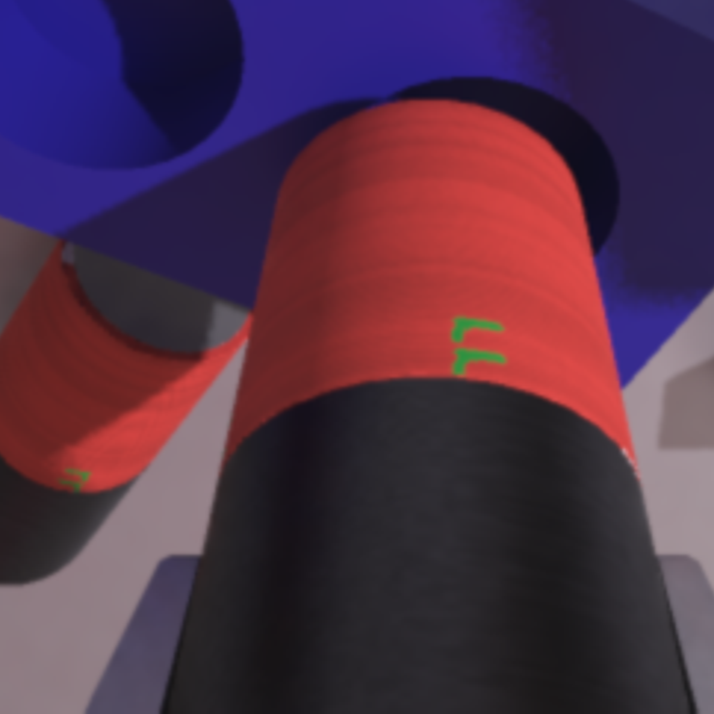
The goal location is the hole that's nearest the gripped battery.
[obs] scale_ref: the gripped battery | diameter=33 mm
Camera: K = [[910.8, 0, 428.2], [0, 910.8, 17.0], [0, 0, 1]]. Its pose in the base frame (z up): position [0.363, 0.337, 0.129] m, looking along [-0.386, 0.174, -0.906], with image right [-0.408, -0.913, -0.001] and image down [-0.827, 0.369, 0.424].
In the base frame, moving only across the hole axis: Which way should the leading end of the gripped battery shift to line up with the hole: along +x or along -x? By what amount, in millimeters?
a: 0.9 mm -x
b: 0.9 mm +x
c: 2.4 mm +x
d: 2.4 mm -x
d
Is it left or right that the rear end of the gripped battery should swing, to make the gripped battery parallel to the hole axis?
Left
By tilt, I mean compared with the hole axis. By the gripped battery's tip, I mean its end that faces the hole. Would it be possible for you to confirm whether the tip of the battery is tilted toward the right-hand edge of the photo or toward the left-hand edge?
It is tilted toward the left-hand edge.
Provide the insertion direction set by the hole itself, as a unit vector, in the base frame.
[0.05, -0.05, -1.00]
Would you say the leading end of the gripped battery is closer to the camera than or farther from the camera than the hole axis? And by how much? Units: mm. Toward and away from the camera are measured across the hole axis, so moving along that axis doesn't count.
Closer, 0.6 mm
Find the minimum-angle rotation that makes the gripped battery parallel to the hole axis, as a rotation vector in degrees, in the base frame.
[-1, 2, 0]
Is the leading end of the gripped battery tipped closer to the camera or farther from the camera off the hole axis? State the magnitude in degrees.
Closer, 1.2 degrees
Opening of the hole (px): (470, 201)
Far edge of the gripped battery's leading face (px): (428, 327)
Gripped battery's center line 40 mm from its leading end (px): (428, 614)
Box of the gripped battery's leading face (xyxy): [277, 98, 579, 327]
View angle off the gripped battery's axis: 42.5 degrees
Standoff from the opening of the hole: 4.3 mm
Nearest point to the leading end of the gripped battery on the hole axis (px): (470, 227)
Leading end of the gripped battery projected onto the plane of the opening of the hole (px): (429, 196)
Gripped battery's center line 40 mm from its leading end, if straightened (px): (410, 607)
